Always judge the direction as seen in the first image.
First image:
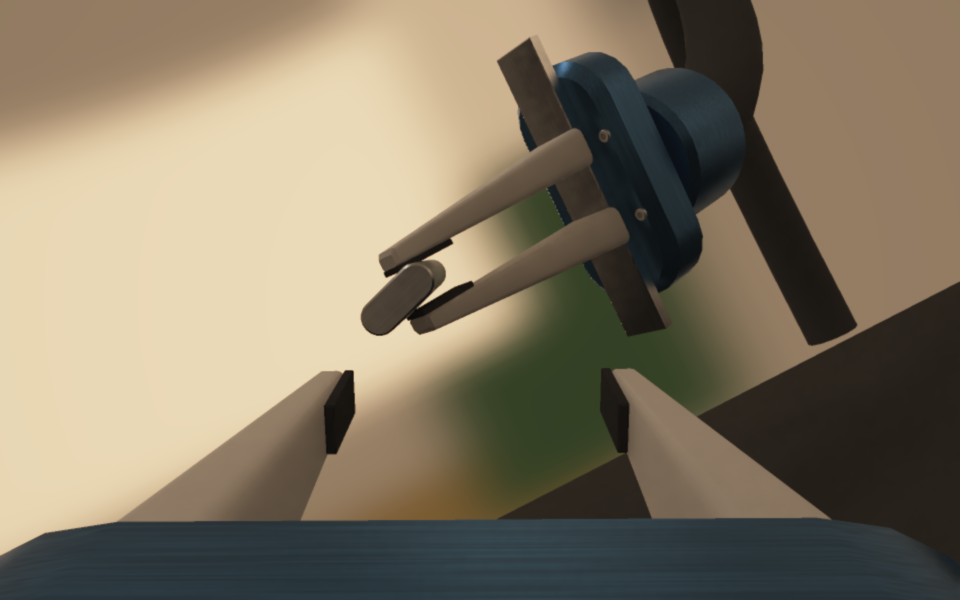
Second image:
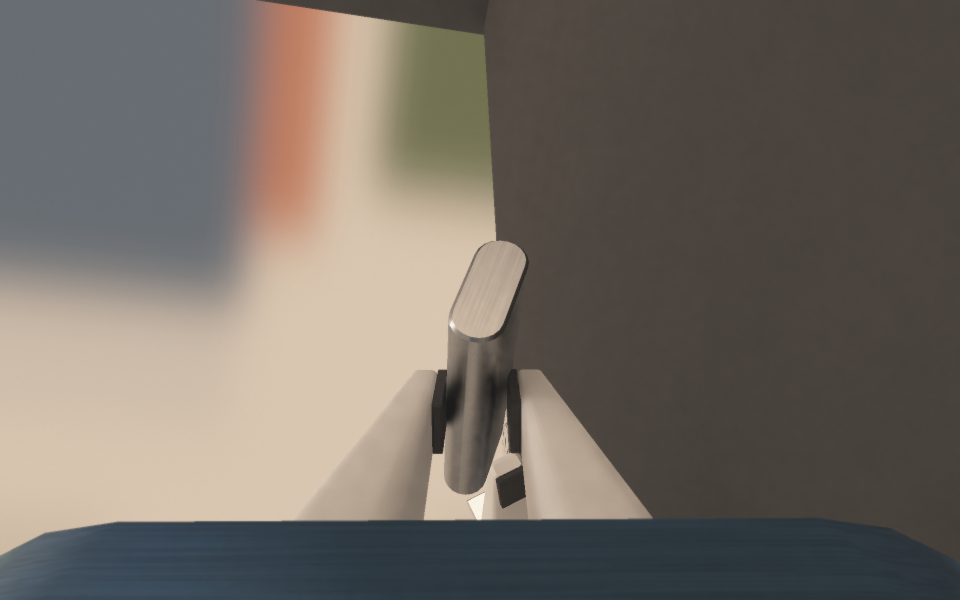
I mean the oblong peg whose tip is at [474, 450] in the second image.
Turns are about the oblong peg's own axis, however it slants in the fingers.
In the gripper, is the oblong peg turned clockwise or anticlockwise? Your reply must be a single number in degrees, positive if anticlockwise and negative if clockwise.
18
